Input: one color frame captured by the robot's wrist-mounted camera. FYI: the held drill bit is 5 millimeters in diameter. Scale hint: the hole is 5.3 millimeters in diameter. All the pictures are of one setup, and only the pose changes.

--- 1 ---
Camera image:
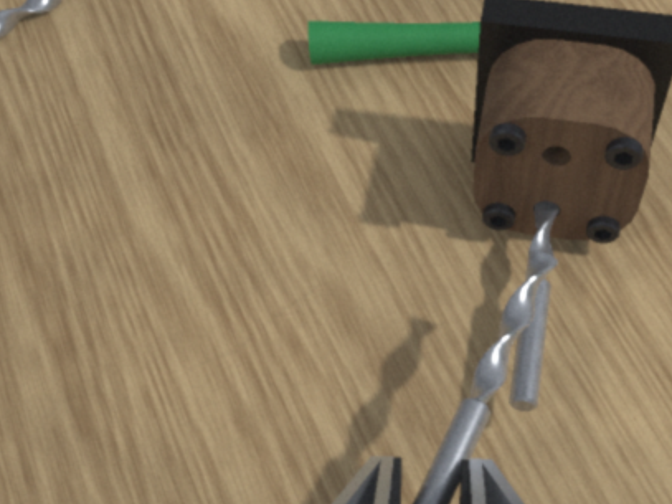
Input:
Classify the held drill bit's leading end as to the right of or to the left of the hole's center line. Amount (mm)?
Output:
0 mm
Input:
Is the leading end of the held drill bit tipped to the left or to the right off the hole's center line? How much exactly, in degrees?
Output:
right, 14°
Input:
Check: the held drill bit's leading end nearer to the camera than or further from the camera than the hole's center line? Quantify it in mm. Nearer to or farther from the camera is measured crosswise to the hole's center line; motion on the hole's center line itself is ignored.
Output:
0 mm
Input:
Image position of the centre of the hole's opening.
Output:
(556, 156)
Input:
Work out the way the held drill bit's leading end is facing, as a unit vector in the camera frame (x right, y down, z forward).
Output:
[0.39, -0.80, 0.45]

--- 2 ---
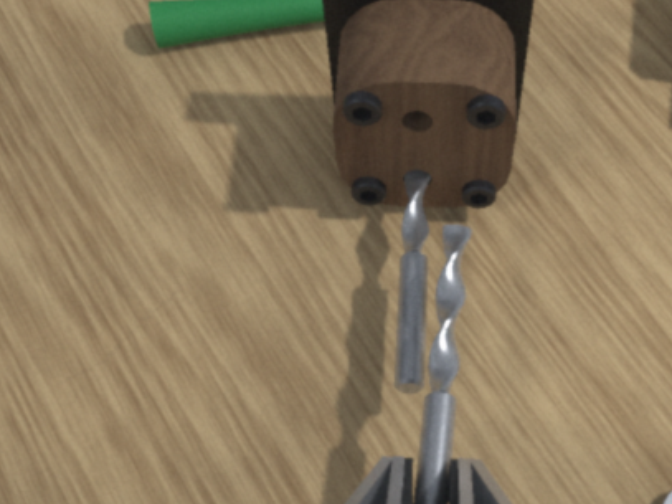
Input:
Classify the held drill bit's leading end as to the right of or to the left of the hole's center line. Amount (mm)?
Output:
right, 7 mm
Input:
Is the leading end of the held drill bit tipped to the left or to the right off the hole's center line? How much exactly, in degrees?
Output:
right, 4°
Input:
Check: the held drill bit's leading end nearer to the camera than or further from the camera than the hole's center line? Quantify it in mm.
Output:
further, 6 mm
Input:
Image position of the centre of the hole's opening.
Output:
(417, 121)
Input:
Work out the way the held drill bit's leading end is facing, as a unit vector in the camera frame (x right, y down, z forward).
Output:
[0.09, -0.90, 0.42]

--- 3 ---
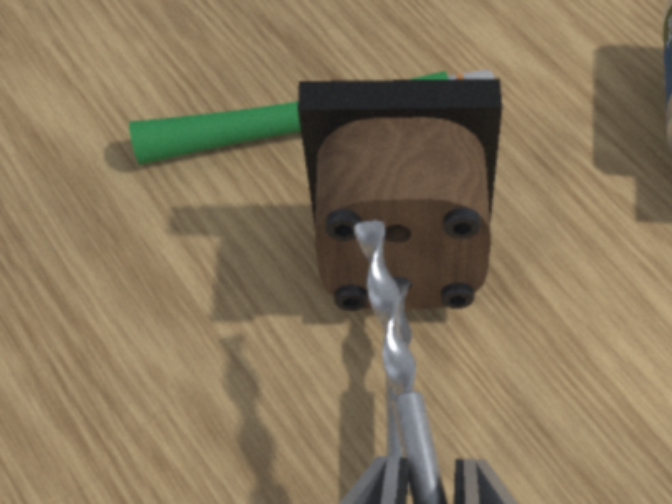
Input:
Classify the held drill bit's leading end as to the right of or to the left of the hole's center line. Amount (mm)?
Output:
left, 5 mm
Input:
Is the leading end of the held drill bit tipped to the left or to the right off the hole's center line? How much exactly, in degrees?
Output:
left, 10°
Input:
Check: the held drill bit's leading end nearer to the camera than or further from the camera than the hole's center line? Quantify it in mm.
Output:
nearer, 9 mm
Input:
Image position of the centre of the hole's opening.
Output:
(396, 234)
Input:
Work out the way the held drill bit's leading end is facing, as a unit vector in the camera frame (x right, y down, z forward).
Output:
[-0.21, -0.91, 0.37]

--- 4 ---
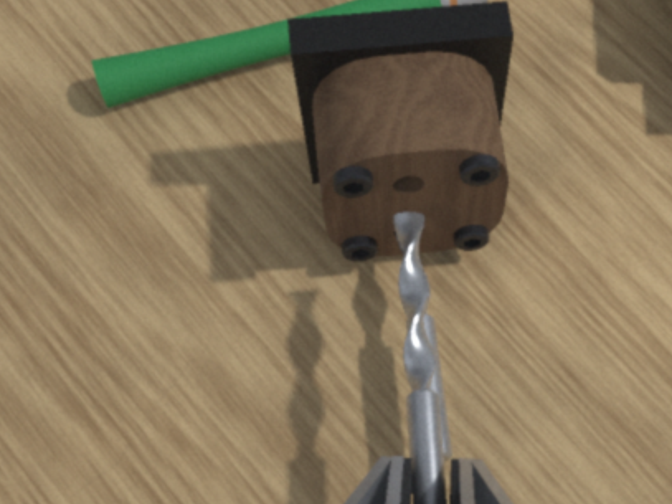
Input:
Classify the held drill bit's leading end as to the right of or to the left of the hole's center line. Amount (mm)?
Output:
left, 1 mm
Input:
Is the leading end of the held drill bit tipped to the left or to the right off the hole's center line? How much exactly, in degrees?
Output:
right, 3°
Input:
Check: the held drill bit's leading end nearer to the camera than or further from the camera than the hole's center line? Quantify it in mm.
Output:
further, 1 mm
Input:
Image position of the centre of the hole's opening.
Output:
(408, 185)
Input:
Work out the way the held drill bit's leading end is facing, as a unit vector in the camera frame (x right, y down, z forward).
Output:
[-0.07, -0.94, 0.35]

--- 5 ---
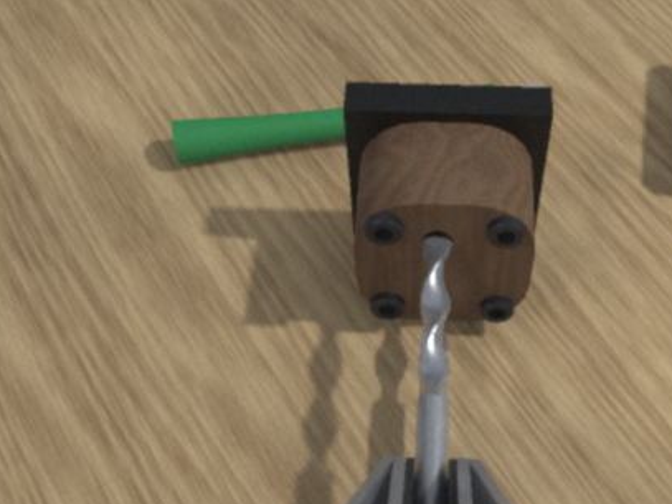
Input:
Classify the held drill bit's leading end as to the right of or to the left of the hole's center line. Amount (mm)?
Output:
0 mm
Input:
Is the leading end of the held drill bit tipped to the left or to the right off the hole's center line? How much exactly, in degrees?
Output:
0°
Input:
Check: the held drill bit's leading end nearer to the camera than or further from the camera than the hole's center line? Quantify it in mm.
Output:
0 mm
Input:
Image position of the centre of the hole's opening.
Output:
(437, 241)
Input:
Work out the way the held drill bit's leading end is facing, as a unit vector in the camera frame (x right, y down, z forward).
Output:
[0.03, -0.87, 0.50]

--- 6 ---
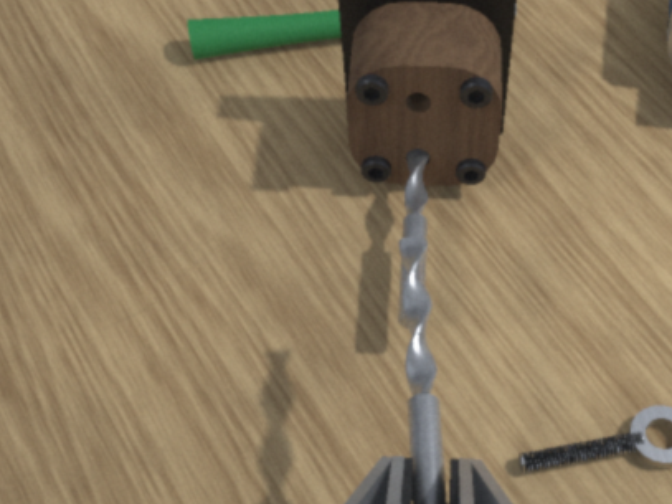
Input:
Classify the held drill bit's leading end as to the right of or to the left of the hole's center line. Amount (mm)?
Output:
0 mm
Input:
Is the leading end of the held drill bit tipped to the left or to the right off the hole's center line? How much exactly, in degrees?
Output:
left, 5°
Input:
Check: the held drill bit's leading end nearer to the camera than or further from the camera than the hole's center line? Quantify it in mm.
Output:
nearer, 8 mm
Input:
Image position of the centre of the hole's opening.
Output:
(418, 103)
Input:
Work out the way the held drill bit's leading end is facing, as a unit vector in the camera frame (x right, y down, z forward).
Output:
[-0.06, -0.87, 0.49]

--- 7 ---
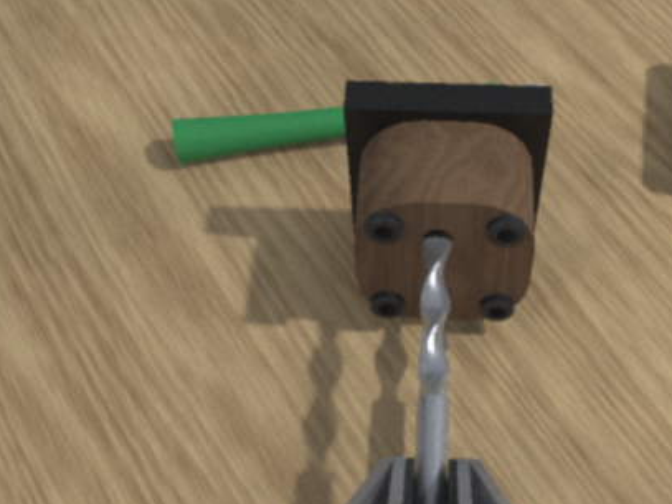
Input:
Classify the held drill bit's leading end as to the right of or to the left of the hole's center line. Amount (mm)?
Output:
0 mm
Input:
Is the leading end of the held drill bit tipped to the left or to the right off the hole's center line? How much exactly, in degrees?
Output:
0°
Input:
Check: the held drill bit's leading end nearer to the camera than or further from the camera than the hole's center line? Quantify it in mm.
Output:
0 mm
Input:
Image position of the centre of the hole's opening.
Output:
(437, 239)
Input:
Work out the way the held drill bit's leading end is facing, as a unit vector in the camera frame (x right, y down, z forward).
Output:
[0.03, -0.87, 0.50]

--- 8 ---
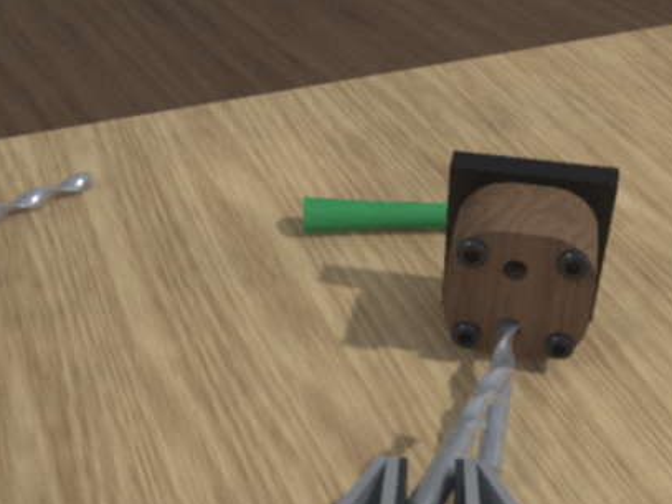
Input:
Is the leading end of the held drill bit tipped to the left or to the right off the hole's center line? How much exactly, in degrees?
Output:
right, 9°
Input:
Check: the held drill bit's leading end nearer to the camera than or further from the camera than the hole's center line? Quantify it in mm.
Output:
further, 4 mm
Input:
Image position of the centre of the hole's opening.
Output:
(515, 270)
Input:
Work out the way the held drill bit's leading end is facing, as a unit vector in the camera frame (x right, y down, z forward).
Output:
[0.27, -0.40, 0.87]
